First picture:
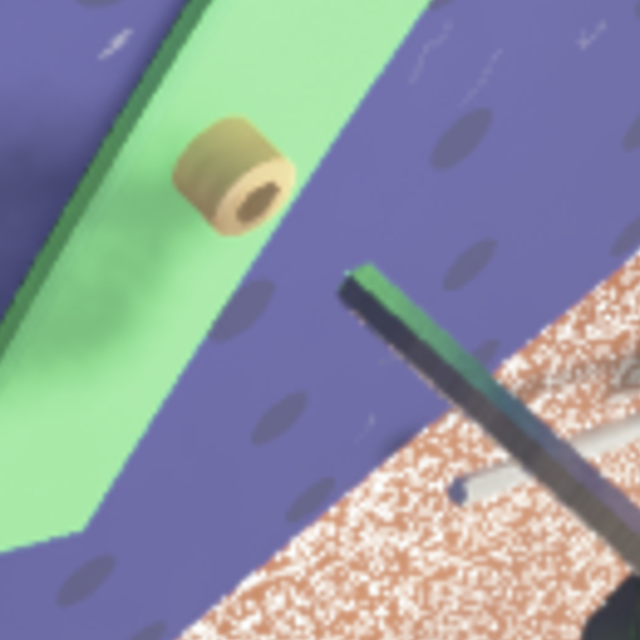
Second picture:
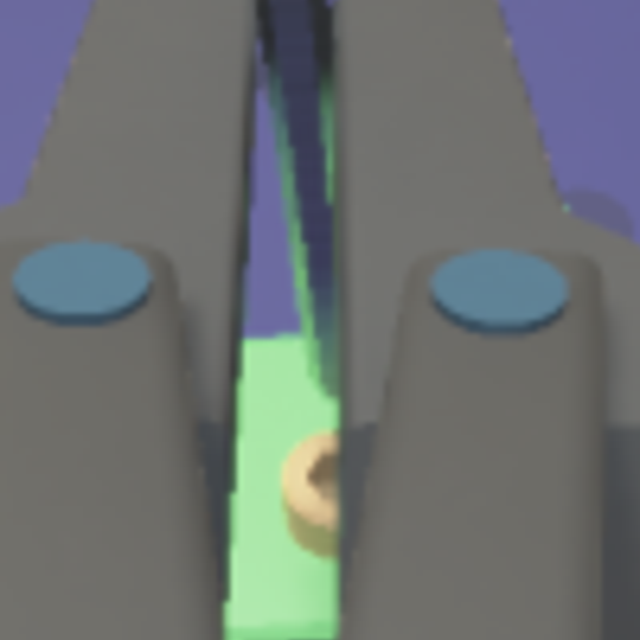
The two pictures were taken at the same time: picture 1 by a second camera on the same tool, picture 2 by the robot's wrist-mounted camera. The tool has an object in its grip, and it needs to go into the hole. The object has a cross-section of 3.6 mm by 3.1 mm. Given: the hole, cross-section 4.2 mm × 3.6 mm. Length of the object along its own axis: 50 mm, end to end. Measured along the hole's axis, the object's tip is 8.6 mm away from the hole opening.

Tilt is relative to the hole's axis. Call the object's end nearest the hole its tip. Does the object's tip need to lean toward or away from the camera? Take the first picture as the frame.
It needs to lean toward the camera.
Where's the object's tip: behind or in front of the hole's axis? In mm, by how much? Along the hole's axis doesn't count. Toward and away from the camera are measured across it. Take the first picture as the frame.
2.1 mm behind
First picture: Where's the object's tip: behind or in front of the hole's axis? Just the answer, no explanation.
behind
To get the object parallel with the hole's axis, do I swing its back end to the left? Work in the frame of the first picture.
yes
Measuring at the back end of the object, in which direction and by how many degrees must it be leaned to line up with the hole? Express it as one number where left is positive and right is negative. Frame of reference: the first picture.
+3.4°
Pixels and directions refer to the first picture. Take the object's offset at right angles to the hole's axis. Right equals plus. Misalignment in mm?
0.9 mm
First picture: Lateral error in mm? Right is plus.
0.9 mm
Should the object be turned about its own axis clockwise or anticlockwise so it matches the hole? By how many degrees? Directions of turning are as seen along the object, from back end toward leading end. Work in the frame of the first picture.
Can't tell exactly from this view: probably between 3.0 degrees clockwise and 27.0 degrees anticlockwise. A closer look or another angle would help.
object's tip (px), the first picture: (353, 282)
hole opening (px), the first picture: (258, 202)
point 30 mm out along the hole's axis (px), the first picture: (547, 504)
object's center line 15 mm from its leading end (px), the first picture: (505, 420)
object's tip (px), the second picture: (338, 378)
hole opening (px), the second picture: (338, 475)
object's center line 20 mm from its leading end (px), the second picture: (316, 196)
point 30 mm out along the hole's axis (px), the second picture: (344, 212)
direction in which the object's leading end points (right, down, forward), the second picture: [0.11, 0.67, 0.73]
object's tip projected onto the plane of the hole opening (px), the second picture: (336, 444)
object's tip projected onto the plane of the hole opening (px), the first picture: (276, 202)
